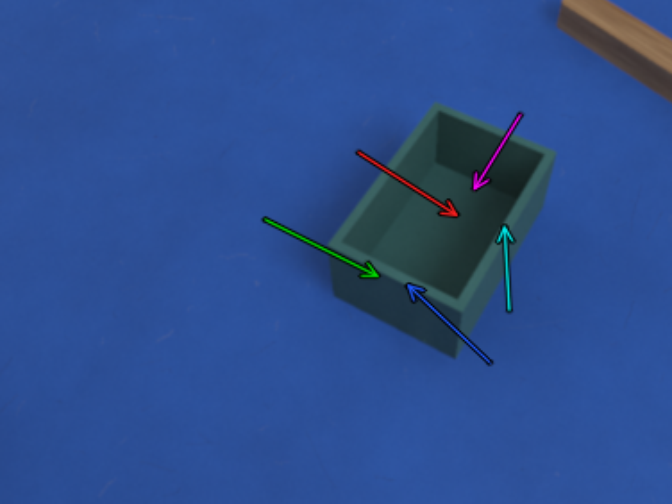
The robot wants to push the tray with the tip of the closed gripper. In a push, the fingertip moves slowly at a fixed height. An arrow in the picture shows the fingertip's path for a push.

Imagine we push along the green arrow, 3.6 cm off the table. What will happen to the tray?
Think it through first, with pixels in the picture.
The push goes from (264, 219) to (377, 275).
In the picture, it goes mostly right.
The center of mass is at (444, 229). Projected to the push's height, it's at (446, 203).
The push's line passes below the center of mass.
Pushing right, below the center of mass, turns it counterclockwise.
Answer: It slides, and turns counterclockwise by about 25° (seen from above).
